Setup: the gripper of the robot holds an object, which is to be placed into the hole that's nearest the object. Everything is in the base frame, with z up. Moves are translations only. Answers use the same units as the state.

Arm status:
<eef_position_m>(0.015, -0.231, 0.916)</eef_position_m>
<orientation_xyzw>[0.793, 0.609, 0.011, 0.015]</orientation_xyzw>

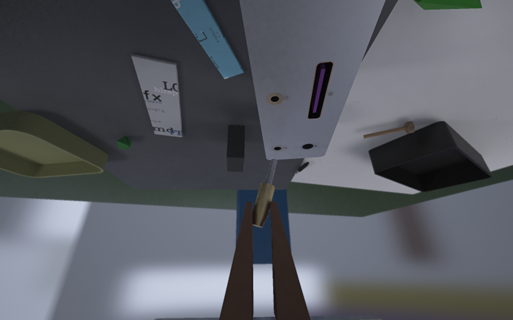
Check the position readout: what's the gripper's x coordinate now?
0.015 m
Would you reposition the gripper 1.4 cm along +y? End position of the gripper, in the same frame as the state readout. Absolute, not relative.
(0.015, -0.217, 0.916)
